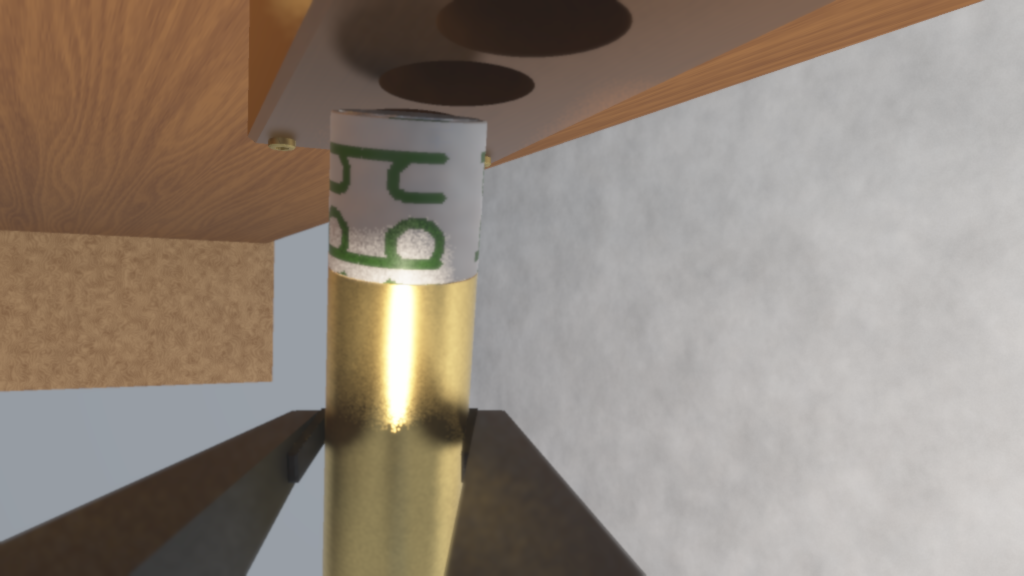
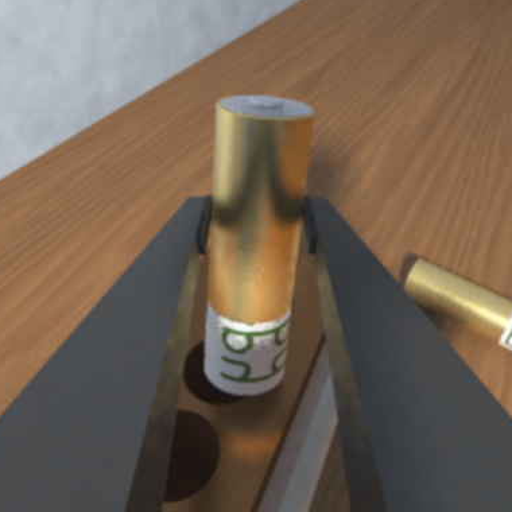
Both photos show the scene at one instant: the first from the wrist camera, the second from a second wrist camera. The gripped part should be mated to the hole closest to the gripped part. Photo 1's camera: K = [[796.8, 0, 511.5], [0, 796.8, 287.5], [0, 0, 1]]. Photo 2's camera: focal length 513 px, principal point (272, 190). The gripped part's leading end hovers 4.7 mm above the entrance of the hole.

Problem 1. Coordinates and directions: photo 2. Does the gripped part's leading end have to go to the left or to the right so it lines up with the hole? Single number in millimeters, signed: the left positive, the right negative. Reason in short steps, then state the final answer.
Tip at (244, 366), hole at (222, 367)
Gap along the axis ≈ 4.7 mm
Pushed straight in, it lands at (244, 376)
Its miss has a component of 22.0 px to the right
Scale that way ≈ 3.7 px/mm
Offset = 22.0 / 3.7 = 5.9 mm
So: 5.9
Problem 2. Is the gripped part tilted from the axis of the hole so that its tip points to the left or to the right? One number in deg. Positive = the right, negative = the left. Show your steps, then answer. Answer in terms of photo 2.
Tip at (244, 366)
50 mm back along its center line: (258, 191)
If it were straight, that would be at (241, 225)
The difference has a component of 21.1 px to the right
At about 4.63 px/mm, that's 21.1 / 4.63 = 4.6 mm
Its rear end leans asin(4.6 / 50) = 5° that way, so its tip points to the left
So: -5
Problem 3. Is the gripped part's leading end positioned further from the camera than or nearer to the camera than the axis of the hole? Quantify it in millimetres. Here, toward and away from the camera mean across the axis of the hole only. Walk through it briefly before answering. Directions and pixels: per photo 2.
Photo 2: tip at (244, 366), hole at (222, 367)
Photo 1: tip at (410, 114), hole at (457, 85)
Let g be the gap along the axis, d the offset away from photo 2's camera, and s the offset to the right in photo 2
s ≈ 5.9 mm
In photo 2 it looks -0.3 mm out along the axis: 0.55 g + 0.84 d - 0.03 s = -0.3
In photo 1 it looks 3.9 mm out along the axis: 0.96 g + 0.28 d + 0.04 s = 3.9
Solving: g = 4.8 mm, d = -3.3 mm
So: nearer, 3.3 mm
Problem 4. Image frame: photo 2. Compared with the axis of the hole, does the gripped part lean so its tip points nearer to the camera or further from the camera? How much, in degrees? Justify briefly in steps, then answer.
If it were straight, the gripped part would be seen about 33° from end-on
It's seen about 49° from end-on
Its rear end leans 49 - 33 = 16° further from the camera, so its tip points nearer to the camera
So: nearer, 16°
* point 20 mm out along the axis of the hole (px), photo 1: (456, 228)
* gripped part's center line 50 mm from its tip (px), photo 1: (396, 453)
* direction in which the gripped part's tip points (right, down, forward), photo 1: [0.07, -0.97, -0.24]
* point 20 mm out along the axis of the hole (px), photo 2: (219, 321)
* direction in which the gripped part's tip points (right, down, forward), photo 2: [-0.09, 0.92, 0.37]
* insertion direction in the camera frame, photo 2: [-0.02, 0.79, 0.62]
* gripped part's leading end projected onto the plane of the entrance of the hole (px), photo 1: (410, 79)
